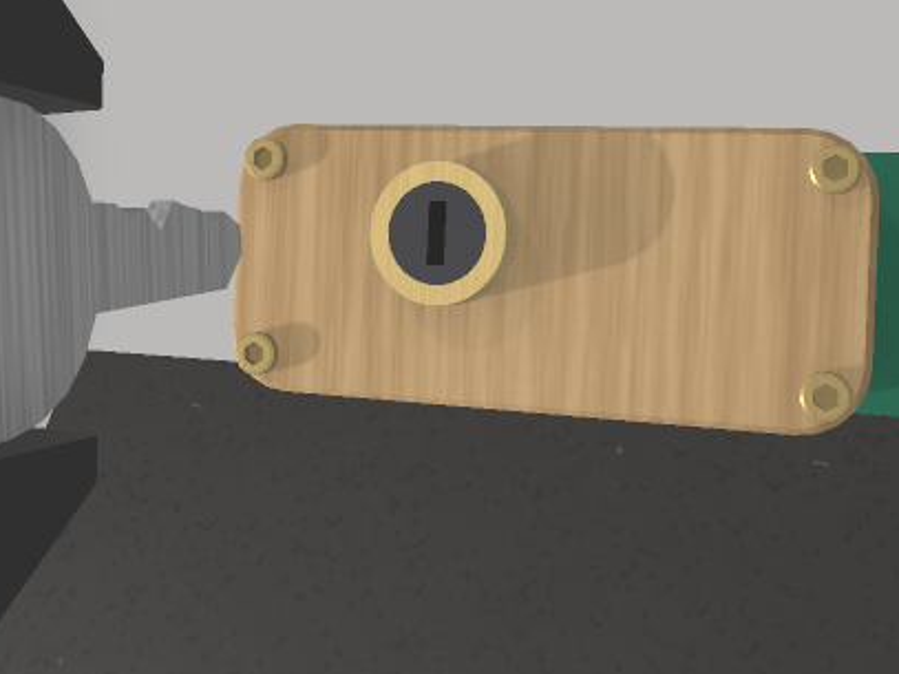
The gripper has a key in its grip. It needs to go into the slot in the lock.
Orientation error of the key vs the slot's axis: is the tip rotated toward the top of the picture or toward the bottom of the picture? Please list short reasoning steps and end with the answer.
Tip at (231, 240)
30 mm back along its center line: (11, 265)
If it were straight, that would be at (12, 227)
The difference has a component of 38.3 px toward the bottom of the picture
At about 14.52 px/mm, that's 38.3 / 14.52 = 2.6 mm
Its back end leans asin(2.6 / 30) = 5° that way, so its tip points toward the top of the picture
Answer: Up
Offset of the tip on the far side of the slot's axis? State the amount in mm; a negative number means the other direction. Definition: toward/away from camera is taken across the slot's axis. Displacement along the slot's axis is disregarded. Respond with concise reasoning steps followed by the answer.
Tip at (231, 240), slot at (436, 233)
Gap along the axis ≈ 57.8 mm
Pushed straight in, it lands at (440, 252)
Its miss has a component of 5.5 px nearer to the camera
Scale that way ≈ 6.78 px/mm
Offset = 5.5 / 6.78 = 0.8 mm
Answer: -0.8
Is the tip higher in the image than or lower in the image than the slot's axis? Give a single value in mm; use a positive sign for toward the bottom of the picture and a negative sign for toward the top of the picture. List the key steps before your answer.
Tip at (231, 240), slot at (436, 233)
Gap along the axis ≈ 57.8 mm
Pushed straight in, it lands at (440, 252)
Its miss has a component of 19.1 px toward the bottom of the picture
Scale that way ≈ 7.21 px/mm
Offset = 19.1 / 7.21 = 2.6 mm
Answer: 2.6
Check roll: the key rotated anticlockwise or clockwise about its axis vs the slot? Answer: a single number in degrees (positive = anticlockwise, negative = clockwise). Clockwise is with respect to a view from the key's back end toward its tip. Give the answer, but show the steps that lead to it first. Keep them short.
Across its tip, its midline runs from (230, 226) to (231, 253)
Matched to the slot, that would run from (231, 226) to (231, 253)
So it's rolled about 2° anticlockwise
Answer: 2
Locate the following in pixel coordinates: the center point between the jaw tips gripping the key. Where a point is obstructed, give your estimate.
(71, 270)
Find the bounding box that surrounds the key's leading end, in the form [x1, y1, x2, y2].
[220, 226, 241, 253]
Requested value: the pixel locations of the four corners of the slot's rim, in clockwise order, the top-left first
(429, 201), (446, 201), (443, 265), (426, 264)
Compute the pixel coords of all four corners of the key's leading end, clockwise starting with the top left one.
(220, 226), (241, 226), (241, 253), (221, 253)
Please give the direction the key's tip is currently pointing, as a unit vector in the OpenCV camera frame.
[0.32, -0.06, 0.95]
